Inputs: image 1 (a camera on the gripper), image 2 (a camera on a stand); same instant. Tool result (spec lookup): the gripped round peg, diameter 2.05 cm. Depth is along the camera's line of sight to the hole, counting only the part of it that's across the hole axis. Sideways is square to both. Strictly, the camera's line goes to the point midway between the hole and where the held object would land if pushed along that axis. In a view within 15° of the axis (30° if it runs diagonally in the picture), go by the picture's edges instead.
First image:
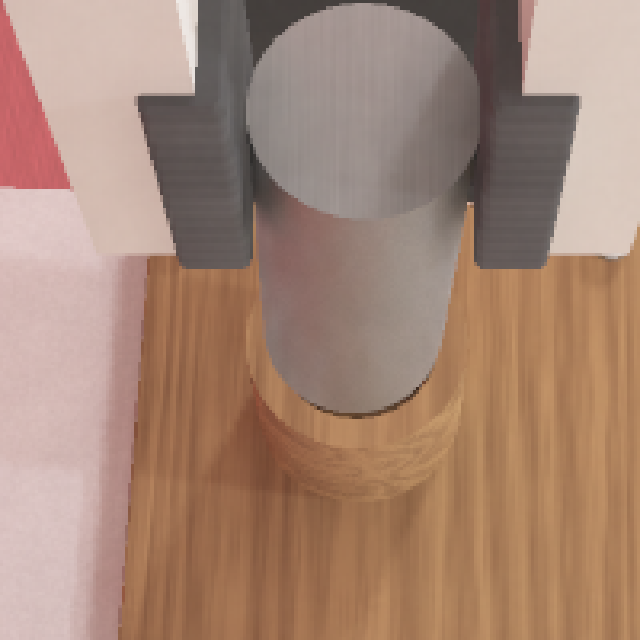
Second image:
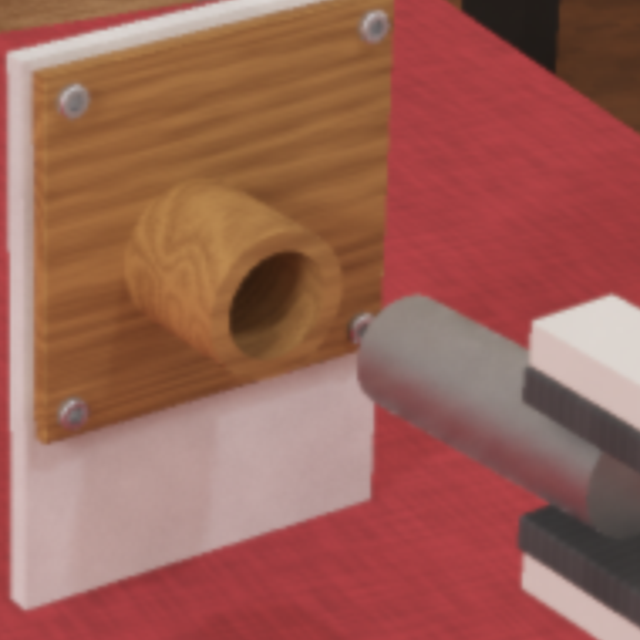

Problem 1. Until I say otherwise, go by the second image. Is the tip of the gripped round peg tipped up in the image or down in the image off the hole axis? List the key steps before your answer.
Tip at [403, 351]
50 mm back along its center line: [596, 457]
If it were straight, that would be at [591, 467]
The difference has a component of 10.6 px up in the image
At about 6.19 px/mm, that's 10.6 / 6.19 = 1.7 mm
Its rear end leans asin(1.7 / 50) = 2° that way, so its tip points down in the image
So: Down
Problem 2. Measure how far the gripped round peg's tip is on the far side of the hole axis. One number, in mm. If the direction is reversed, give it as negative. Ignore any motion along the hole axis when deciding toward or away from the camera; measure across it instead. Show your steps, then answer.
The second image: tip at [403, 351], hole at [276, 305]
The first image: tip at [353, 327], hole at [357, 340]
Let g be the gap along the axis, d the offset away from the second image's camera, and s the offset downward in the second image
s ≈ -4.9 mm
In the second image it looks 22.7 mm out along the axis: 0.69 g + 0.73 d = 22.7
In the first image it looks 1.6 mm out along the axis: 0.33 g - 0.69 d + 0.65 s = 1.6
Solving: g = 26.7 mm, d = 5.8 mm
So: 5.8
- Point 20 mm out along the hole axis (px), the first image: [354, 286]
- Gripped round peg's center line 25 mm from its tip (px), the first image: [357, 250]
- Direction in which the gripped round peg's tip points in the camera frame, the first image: [-0.03, 0.33, 0.94]
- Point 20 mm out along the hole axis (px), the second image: [344, 347]
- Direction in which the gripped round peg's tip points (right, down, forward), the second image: [-0.52, -0.34, 0.78]
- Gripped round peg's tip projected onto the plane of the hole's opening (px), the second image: [311, 294]
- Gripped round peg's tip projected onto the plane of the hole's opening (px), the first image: [356, 397]
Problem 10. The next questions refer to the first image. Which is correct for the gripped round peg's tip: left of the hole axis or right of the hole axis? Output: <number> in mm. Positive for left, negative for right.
0.4
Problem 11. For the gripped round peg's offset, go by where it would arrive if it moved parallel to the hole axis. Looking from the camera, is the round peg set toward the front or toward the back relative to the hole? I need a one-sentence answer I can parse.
It is set toward the front.
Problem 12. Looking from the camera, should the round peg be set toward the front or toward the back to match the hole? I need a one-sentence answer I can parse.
It should be set toward the back.
